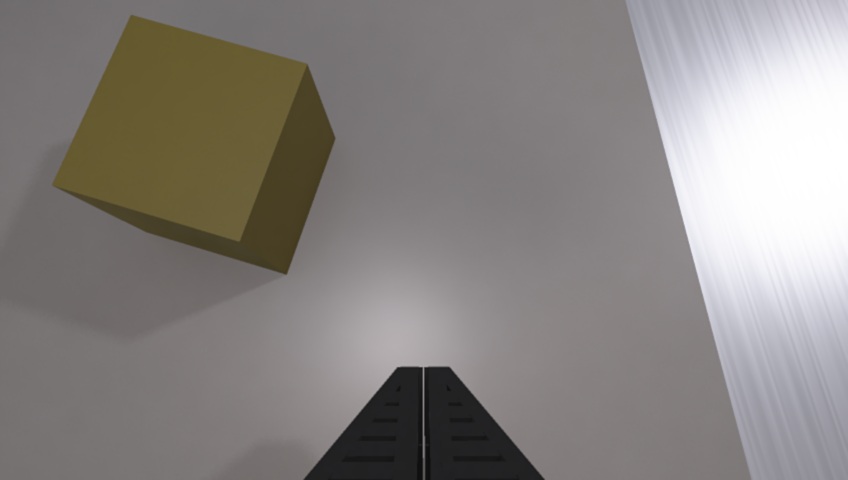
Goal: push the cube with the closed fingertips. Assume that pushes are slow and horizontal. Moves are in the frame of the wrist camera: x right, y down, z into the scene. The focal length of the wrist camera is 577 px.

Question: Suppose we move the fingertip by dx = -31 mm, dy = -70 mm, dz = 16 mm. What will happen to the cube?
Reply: It slides, and turns counterclockwise by about 25° (seen from above).

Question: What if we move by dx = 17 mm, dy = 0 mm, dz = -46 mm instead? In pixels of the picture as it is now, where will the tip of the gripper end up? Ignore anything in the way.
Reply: (557, 473)

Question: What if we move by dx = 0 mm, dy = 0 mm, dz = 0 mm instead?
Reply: (425, 384)

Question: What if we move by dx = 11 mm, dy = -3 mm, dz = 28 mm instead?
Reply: (465, 347)
